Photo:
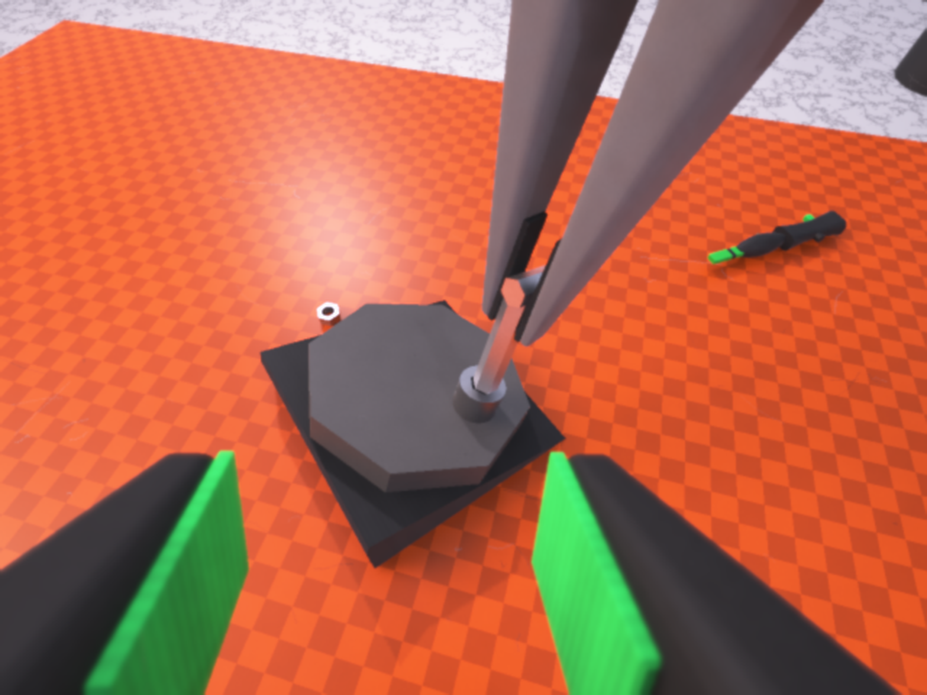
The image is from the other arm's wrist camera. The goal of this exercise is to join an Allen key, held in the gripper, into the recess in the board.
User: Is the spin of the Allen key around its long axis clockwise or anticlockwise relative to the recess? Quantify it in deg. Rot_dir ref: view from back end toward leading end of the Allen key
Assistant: 3° anticlockwise
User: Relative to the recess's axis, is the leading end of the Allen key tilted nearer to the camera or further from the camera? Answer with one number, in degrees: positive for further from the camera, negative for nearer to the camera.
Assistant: 0
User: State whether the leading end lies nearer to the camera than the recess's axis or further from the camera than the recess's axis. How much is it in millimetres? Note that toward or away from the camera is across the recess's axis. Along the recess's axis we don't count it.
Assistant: 2 mm nearer
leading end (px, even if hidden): (485, 384)
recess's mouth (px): (483, 383)
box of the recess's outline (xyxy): [470, 373, 495, 394]
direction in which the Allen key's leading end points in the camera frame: [-0.23, 0.69, 0.69]
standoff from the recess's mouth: 2 mm
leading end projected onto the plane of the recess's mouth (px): (483, 387)
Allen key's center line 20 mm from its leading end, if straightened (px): (500, 346)
